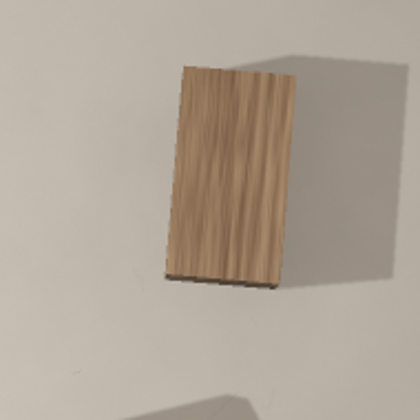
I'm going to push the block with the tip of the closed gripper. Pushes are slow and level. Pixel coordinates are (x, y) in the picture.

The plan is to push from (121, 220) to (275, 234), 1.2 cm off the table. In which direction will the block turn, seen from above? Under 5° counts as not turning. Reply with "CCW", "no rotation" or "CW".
CCW
